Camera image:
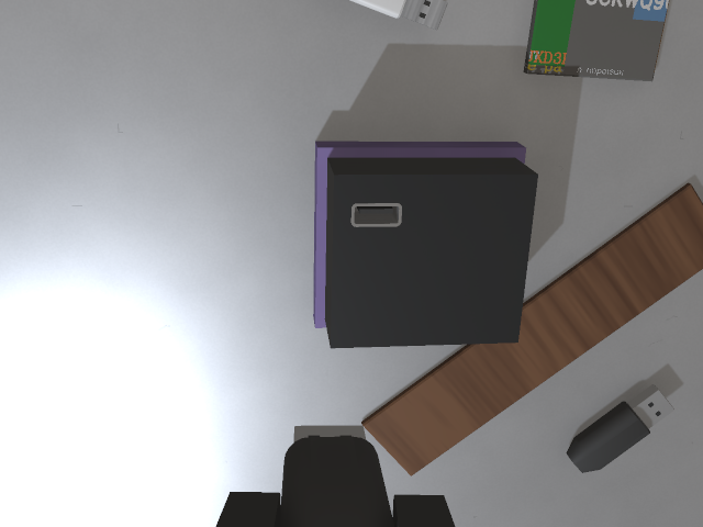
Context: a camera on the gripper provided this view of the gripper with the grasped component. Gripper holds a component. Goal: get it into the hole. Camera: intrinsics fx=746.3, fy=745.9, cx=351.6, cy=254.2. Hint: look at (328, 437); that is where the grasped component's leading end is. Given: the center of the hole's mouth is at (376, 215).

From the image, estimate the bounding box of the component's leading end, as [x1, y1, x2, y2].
[294, 424, 363, 450]
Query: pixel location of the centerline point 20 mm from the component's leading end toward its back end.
(333, 489)
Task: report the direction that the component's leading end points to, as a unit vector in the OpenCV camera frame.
[-0.06, -0.14, 0.99]
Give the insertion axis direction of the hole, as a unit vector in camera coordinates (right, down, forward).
[-0.12, -0.35, 0.93]
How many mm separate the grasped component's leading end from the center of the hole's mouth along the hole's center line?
89.5 mm
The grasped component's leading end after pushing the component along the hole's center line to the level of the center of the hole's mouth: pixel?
(301, 255)
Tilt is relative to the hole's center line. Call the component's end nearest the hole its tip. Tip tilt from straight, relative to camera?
13° away from the camera.
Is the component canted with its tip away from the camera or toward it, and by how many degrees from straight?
Tip away from the camera, 13°
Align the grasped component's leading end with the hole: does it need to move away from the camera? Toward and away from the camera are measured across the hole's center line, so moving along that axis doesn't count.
No
